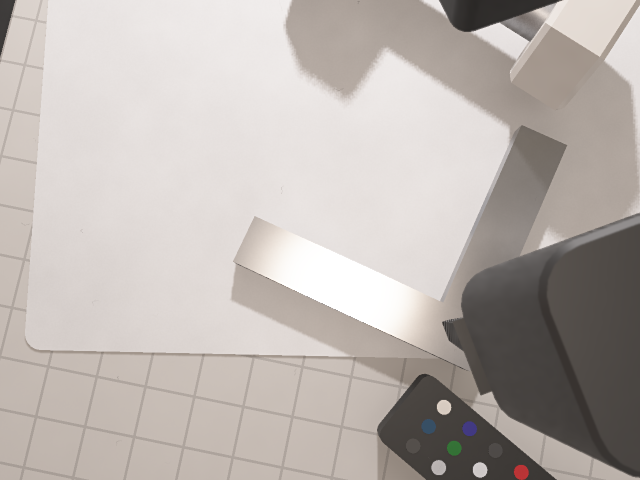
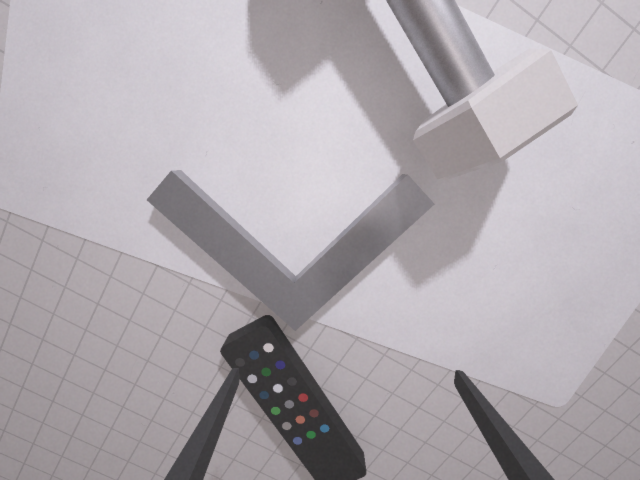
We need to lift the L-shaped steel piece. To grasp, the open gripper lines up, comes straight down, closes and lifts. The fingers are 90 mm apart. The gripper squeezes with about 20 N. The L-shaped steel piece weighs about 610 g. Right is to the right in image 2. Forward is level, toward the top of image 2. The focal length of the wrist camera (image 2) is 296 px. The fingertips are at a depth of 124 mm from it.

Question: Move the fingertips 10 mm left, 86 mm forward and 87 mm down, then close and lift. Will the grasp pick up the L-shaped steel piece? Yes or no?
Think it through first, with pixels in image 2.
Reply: Open fingertips: (252, 163) and (394, 164)
Their height above the table: 6 mm
Way in: clear.
Between the pads: nothing. They close 9 mm to the side of it.
Answer: No

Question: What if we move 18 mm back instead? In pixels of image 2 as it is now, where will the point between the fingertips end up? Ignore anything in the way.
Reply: (345, 410)

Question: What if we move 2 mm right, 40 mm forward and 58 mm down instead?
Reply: (344, 245)

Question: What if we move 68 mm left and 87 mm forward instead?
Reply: (157, 160)

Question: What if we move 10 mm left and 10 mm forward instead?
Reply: (323, 353)

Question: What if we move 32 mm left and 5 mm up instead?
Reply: (268, 382)

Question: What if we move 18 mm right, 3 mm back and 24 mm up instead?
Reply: (404, 429)
